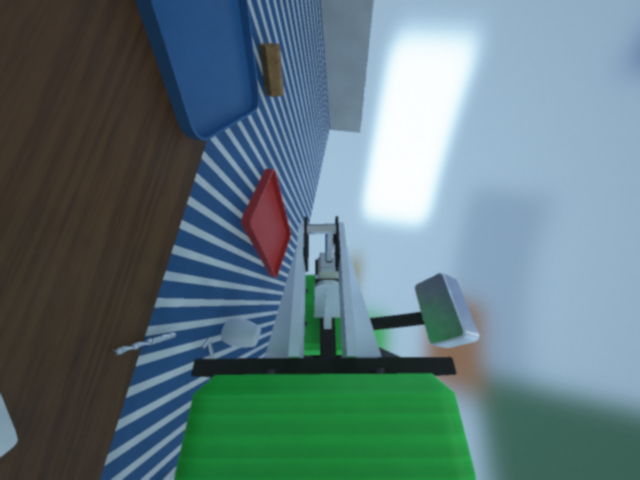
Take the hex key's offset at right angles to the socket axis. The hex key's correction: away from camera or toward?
Away from the camera.
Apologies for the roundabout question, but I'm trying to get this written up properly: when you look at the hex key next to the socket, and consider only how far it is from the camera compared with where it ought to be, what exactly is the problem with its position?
It's too close to the camera
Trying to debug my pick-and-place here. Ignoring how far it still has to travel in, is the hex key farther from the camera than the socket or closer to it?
Closer
